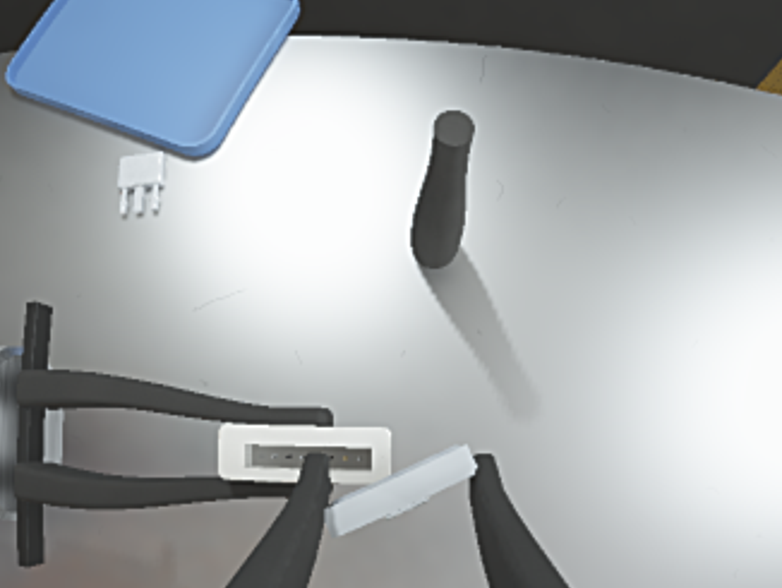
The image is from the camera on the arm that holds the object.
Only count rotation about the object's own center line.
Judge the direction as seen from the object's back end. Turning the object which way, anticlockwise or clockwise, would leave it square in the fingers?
clockwise
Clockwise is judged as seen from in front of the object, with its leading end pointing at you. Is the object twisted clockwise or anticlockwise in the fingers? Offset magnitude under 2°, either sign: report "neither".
clockwise
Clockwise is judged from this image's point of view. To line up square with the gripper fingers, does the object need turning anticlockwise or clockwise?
clockwise
